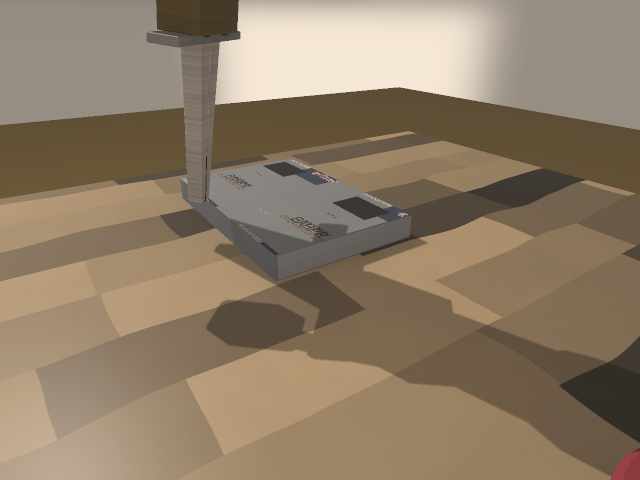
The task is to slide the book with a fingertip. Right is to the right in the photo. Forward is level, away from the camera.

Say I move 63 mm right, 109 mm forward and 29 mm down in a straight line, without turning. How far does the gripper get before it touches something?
About 55 mm
